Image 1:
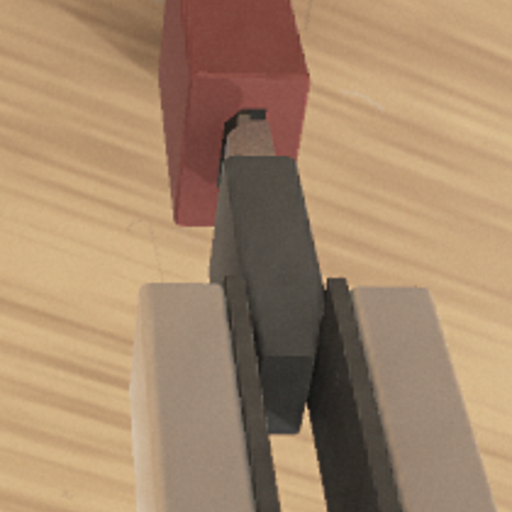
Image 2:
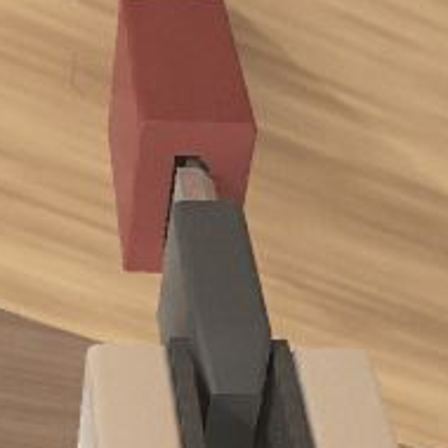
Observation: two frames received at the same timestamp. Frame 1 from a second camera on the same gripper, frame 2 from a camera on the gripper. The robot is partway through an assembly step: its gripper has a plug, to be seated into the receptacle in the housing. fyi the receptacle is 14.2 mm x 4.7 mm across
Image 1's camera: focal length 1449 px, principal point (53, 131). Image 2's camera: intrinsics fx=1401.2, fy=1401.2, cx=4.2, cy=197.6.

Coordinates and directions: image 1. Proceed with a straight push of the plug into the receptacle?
Yes. It's lined up and straight, so push it straight in.
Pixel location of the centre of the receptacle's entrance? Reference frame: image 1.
(240, 155)
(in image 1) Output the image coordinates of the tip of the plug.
(241, 166)
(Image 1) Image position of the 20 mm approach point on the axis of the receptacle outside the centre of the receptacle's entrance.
(260, 271)
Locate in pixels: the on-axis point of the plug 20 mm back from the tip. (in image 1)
(262, 284)
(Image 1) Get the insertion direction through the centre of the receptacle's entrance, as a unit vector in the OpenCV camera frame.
[-0.01, -0.62, 0.79]
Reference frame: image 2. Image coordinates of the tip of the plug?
(189, 212)
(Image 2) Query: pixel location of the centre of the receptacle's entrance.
(187, 202)
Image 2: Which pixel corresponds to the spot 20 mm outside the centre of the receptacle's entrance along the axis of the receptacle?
(207, 314)
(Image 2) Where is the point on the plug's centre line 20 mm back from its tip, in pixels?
(209, 325)
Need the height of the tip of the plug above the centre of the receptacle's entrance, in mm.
2
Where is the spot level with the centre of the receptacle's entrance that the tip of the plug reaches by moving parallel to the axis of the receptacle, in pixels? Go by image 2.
(187, 202)
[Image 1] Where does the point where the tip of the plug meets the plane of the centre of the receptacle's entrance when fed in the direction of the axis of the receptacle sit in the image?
(240, 155)
